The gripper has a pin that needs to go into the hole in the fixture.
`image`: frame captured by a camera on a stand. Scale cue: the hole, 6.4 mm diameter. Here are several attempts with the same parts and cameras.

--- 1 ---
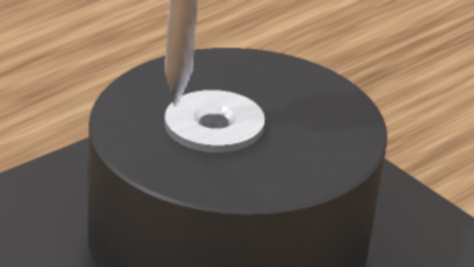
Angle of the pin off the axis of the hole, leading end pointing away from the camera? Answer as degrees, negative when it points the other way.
0
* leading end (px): (175, 105)
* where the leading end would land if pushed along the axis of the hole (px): (174, 121)
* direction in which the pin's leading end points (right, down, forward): [0.00, 0.73, 0.68]

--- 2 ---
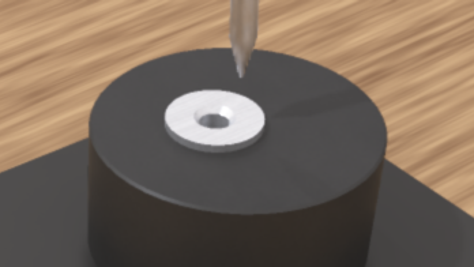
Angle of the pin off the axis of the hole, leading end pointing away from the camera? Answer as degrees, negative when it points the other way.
-10
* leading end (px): (241, 77)
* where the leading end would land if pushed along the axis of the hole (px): (238, 113)
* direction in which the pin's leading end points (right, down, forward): [0.03, 0.84, 0.55]

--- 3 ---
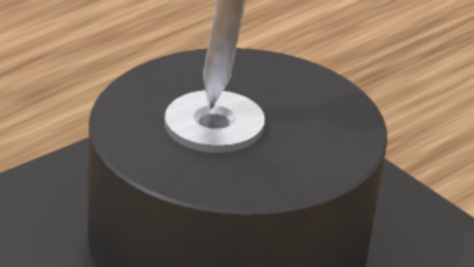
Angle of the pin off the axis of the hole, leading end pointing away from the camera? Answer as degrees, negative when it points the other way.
5
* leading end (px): (210, 108)
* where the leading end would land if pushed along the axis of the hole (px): (210, 109)
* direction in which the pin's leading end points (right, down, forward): [-0.07, 0.65, 0.75]

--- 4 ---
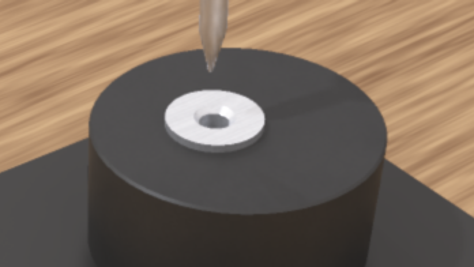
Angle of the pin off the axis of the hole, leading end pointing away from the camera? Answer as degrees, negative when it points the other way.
-13
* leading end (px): (210, 71)
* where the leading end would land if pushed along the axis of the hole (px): (207, 117)
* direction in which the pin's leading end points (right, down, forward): [0.01, 0.86, 0.50]

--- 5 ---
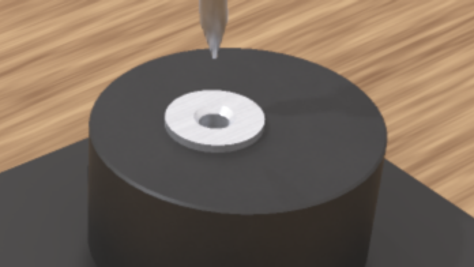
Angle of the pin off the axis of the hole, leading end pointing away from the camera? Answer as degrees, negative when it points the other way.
2
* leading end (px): (214, 57)
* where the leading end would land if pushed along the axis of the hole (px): (210, 109)
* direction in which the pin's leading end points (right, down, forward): [0.11, 0.71, 0.70]

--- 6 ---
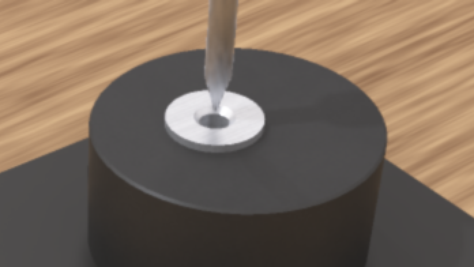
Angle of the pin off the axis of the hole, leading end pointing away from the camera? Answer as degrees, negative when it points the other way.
0
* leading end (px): (215, 110)
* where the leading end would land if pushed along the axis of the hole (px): (214, 117)
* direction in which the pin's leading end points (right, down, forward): [0.01, 0.73, 0.69]

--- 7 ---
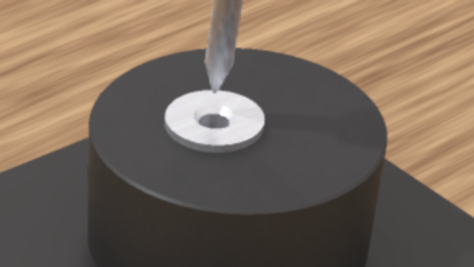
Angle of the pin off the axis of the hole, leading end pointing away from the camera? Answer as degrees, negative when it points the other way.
13
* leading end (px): (214, 92)
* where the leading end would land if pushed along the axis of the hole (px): (213, 113)
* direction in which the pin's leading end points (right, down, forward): [-0.01, 0.54, 0.84]

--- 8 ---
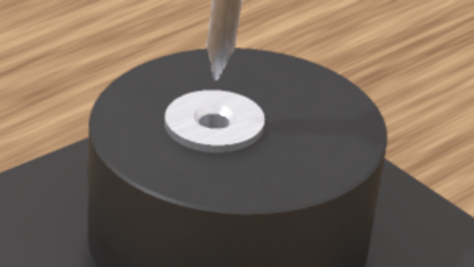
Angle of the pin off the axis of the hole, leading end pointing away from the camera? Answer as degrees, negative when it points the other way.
8
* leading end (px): (216, 78)
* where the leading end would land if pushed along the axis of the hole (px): (212, 123)
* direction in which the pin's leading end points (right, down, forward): [-0.02, 0.62, 0.78]
